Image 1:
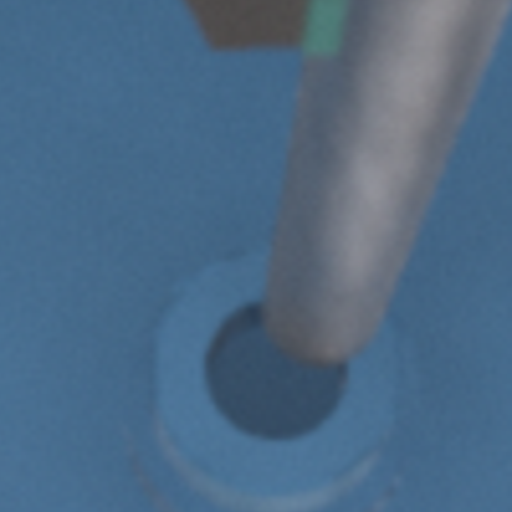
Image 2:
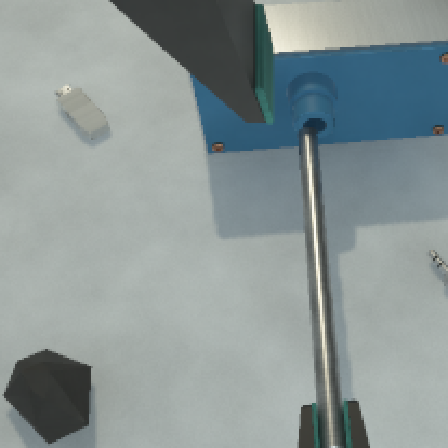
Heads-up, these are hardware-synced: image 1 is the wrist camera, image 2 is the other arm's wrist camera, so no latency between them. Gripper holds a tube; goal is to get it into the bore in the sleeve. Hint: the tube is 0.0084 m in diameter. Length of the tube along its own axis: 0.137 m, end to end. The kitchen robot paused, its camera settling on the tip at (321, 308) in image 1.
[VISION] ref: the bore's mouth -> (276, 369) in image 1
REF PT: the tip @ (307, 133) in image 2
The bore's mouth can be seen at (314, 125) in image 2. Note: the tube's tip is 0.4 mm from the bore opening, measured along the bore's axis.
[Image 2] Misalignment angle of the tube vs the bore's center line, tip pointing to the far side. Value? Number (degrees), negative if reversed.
3

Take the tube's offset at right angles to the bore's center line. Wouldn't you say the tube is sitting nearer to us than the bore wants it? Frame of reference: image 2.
No
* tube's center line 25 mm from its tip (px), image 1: (336, 257)
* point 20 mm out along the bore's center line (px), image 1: (284, 316)
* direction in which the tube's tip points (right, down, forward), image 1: [-0.03, 0.22, 0.98]
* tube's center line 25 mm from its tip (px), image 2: (311, 177)
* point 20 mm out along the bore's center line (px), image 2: (318, 162)
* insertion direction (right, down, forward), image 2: [-0.11, -0.73, 0.67]
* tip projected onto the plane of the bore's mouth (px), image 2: (307, 132)
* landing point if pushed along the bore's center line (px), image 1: (321, 309)
